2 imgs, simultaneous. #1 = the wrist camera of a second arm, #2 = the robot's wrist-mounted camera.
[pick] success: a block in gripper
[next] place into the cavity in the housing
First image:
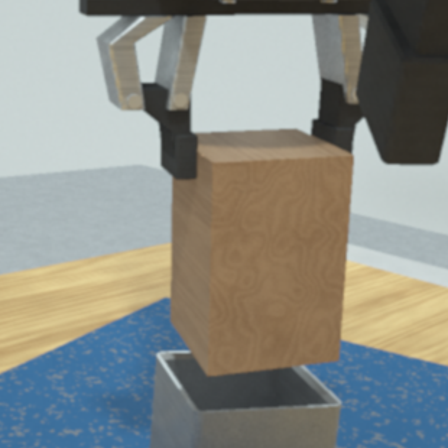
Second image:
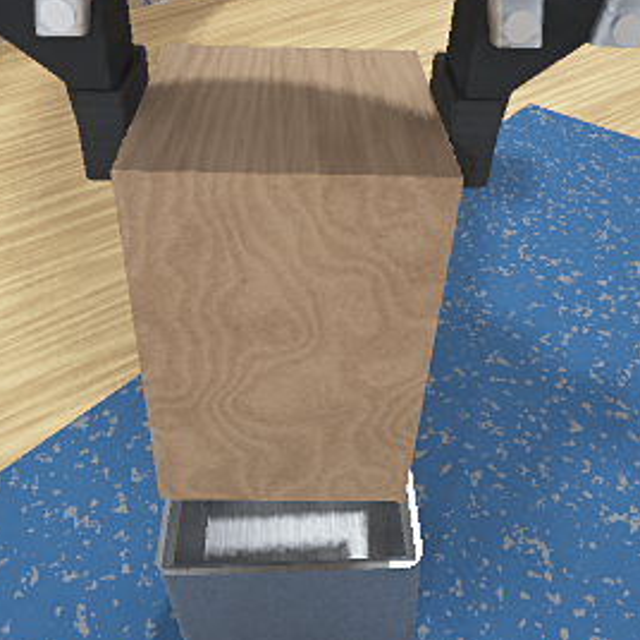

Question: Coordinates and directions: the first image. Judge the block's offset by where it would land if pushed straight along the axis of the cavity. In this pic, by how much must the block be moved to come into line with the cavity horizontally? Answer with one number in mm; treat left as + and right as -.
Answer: +0.9 mm
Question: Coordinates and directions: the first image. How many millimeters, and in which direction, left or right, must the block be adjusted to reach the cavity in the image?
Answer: 0.9 mm, left
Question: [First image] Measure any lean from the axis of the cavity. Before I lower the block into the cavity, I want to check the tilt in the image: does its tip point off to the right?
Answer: Yes
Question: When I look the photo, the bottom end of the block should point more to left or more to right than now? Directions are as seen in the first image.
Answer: left
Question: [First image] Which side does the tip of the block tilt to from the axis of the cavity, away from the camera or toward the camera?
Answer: Away
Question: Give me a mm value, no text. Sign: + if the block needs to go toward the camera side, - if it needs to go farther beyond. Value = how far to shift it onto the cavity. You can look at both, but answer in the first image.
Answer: -1.8
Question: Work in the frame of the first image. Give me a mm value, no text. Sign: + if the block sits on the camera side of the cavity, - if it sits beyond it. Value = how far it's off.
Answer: 1.8
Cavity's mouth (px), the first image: (244, 377)
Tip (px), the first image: (250, 340)
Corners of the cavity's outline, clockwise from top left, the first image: (164, 354), (280, 351), (332, 401), (201, 408)
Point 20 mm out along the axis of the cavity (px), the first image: (249, 327)
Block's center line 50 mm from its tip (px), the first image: (255, 211)
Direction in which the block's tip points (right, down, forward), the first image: [-0.01, 0.95, 0.31]
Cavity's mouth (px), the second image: (289, 455)
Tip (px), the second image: (284, 407)
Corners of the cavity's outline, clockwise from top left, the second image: (196, 380), (383, 372), (406, 551), (171, 560)
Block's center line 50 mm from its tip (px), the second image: (287, 223)
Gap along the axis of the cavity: 15.5 mm
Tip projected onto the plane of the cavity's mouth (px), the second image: (288, 448)
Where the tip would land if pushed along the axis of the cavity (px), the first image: (246, 379)
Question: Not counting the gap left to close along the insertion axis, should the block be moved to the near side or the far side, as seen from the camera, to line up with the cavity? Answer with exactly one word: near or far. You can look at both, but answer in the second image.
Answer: near
